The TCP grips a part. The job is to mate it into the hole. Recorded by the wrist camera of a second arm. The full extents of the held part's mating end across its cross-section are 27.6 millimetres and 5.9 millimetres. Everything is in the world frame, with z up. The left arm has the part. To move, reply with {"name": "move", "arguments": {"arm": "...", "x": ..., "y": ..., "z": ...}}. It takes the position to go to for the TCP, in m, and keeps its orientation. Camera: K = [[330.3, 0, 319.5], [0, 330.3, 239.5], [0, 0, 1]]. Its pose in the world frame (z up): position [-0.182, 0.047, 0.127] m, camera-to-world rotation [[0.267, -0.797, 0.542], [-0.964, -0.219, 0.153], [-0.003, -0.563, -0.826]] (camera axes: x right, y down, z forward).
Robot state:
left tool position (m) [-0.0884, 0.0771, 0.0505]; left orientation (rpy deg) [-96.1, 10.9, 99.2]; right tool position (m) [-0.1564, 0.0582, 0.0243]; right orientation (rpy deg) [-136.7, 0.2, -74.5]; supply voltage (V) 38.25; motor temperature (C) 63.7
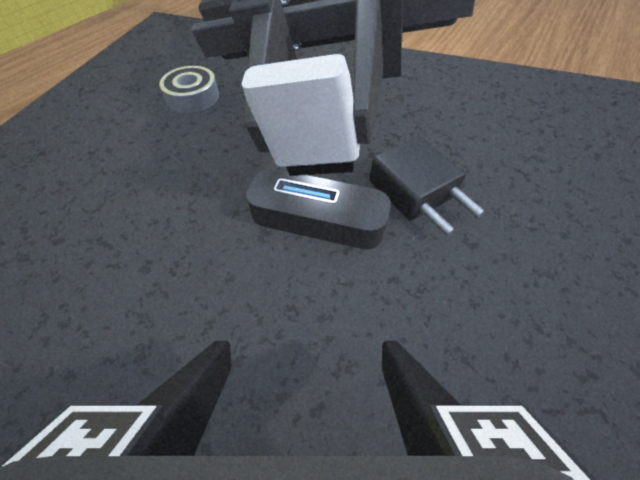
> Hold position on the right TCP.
{"name": "move", "arguments": {"arm": "right", "x": -0.1564, "y": 0.0582, "z": 0.0243}}
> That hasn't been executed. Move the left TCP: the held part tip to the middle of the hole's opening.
{"name": "move", "arguments": {"arm": "left", "x": -0.0898, "y": 0.0838, "z": 0.0370}}
